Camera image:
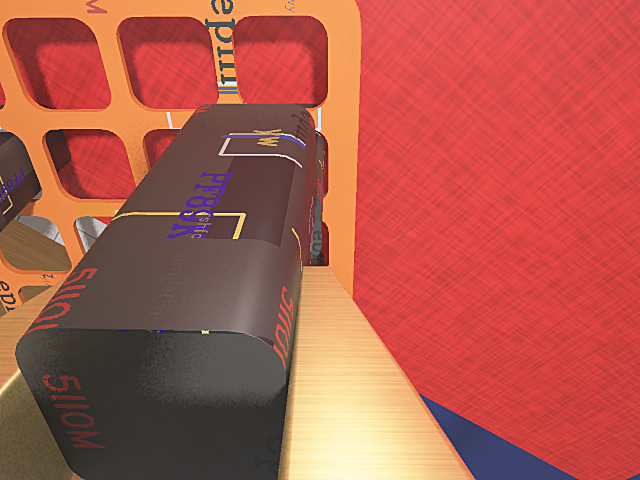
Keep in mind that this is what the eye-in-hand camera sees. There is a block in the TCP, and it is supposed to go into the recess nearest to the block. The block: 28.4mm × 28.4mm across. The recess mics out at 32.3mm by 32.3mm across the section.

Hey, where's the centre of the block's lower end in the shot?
x=255, y=163
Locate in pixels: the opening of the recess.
x=281, y=66
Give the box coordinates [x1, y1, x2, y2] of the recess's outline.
[228, 15, 328, 111]
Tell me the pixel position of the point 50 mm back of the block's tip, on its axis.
x=208, y=299
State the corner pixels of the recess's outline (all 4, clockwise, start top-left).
x=228, y=16, x=327, y=15, x=328, y=111, x=239, y=111
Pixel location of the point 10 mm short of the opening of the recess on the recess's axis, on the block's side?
x=278, y=75
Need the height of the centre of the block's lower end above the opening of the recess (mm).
68 mm
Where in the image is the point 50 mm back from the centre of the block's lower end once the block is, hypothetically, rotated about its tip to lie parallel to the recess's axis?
x=213, y=311
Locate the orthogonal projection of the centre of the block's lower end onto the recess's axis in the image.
x=254, y=153
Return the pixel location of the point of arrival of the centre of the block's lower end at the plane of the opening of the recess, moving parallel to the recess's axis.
x=281, y=73
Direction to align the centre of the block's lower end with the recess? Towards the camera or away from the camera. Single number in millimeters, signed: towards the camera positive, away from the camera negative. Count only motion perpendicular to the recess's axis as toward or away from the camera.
2
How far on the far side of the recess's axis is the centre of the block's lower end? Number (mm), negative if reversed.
2
